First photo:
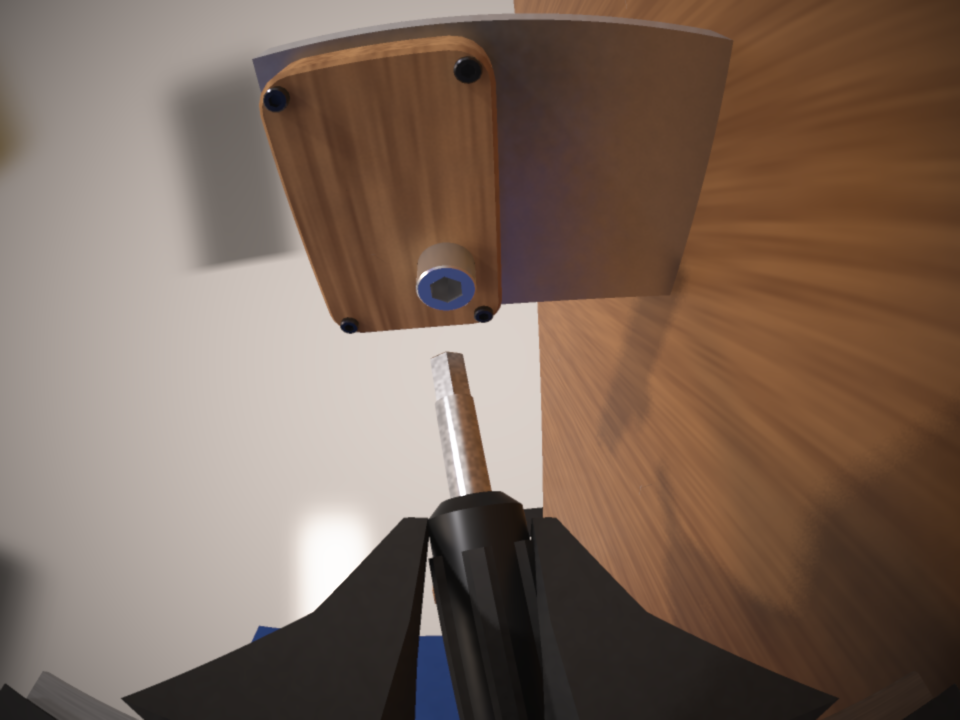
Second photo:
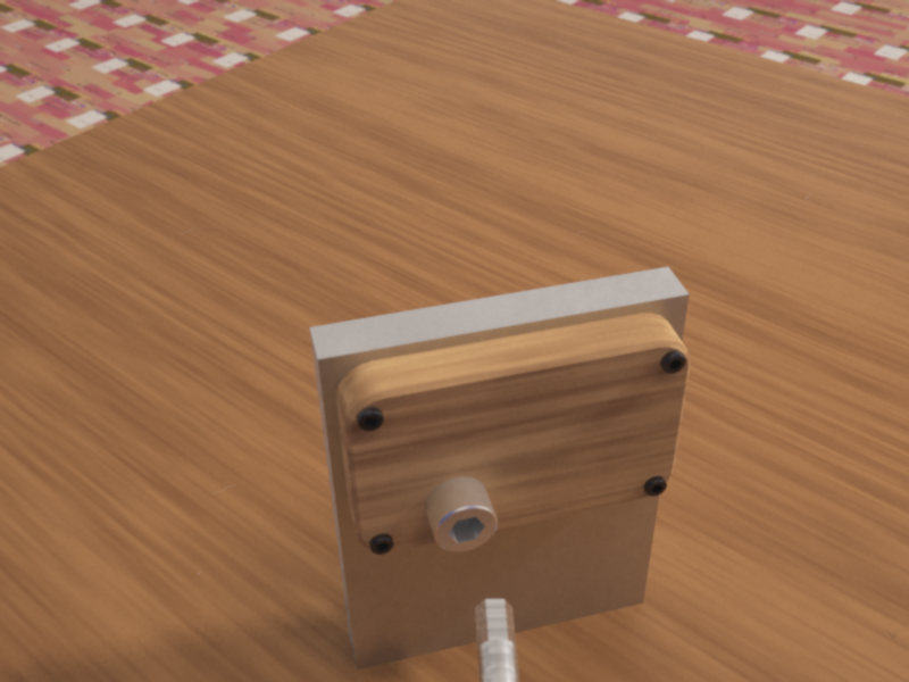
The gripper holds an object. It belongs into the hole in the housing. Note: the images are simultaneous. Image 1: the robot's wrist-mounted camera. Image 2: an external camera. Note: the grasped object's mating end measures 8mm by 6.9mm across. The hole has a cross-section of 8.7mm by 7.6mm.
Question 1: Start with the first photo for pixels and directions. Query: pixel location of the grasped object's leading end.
[446, 359]
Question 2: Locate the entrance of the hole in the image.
[446, 290]
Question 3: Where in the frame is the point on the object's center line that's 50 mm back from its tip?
[491, 601]
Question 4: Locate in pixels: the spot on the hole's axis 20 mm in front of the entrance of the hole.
[446, 352]
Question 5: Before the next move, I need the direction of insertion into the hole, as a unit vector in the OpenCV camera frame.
[-0.06, -0.77, 0.63]
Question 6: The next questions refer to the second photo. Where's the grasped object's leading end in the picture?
[493, 605]
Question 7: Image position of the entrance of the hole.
[466, 530]
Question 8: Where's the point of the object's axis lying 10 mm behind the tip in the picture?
[497, 649]
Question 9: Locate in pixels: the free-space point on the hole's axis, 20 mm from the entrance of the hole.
[491, 599]
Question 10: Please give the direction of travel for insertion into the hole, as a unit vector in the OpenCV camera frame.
[-0.25, -0.59, 0.76]
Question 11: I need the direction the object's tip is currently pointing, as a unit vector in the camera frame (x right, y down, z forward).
[-0.04, -0.71, 0.70]
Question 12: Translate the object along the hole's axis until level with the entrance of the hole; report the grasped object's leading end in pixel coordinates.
[466, 530]
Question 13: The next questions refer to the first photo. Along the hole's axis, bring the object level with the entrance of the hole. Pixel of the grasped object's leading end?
[446, 290]
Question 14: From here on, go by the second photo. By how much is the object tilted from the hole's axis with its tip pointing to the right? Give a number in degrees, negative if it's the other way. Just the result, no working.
+13
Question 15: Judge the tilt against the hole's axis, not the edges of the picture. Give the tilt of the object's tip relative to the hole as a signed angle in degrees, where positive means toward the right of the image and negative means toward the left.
+13°
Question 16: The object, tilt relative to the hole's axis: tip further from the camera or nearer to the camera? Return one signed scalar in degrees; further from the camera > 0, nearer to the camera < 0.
-4
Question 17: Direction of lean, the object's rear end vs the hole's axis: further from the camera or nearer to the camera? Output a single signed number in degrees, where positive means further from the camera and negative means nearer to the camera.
+4
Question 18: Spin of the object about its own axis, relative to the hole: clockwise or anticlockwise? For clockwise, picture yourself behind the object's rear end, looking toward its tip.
clockwise
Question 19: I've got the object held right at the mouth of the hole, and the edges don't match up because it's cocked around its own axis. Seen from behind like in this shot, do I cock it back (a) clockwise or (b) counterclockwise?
b
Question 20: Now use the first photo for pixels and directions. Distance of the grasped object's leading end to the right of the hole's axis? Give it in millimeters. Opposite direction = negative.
0
